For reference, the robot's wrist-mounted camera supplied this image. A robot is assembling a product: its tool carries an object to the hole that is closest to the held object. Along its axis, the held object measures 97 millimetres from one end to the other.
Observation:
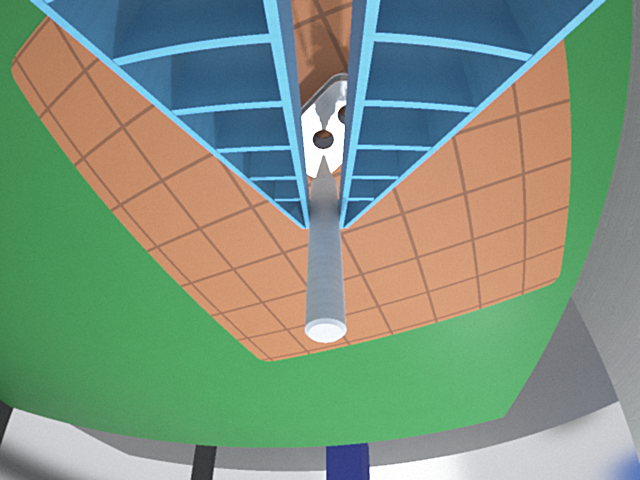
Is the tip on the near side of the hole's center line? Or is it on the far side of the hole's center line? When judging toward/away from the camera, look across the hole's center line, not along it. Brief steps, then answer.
Tip at (323, 155), hole at (323, 139)
Gap along the axis ≈ 12.8 mm
Pushed straight in, it lands at (323, 144)
Its miss has a component of 4.7 px to the far side
Scale that way ≈ 1.78 px/mm
Offset = 4.7 / 1.78 = 2.6 mm
Final answer: Far side
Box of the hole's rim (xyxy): [311, 129, 334, 149]
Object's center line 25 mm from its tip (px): (324, 183)
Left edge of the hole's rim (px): (311, 139)
